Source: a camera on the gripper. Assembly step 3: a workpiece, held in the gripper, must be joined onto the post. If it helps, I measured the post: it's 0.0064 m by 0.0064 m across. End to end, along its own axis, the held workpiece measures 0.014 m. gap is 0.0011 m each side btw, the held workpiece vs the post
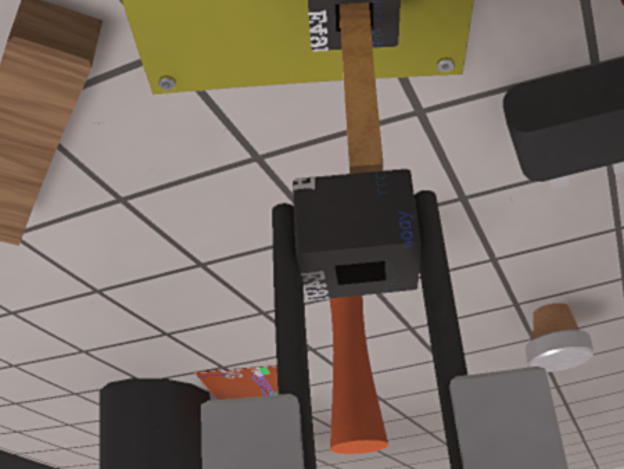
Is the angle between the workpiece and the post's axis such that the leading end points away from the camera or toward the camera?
Toward
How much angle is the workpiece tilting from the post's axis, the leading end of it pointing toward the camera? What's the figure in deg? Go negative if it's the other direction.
3
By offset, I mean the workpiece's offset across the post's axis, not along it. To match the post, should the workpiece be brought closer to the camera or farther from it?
Farther
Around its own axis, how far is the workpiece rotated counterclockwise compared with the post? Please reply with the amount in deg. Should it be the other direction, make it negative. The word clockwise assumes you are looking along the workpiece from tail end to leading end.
1
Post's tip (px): [366, 174]
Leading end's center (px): [354, 201]
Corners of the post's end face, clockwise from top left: [349, 166], [383, 164], [383, 183], [350, 185]
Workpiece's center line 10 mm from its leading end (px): [358, 250]
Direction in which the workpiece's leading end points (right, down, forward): [-0.15, -0.87, 0.47]
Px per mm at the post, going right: 5.2
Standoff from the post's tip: 6.9 mm
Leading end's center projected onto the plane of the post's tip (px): [351, 170]
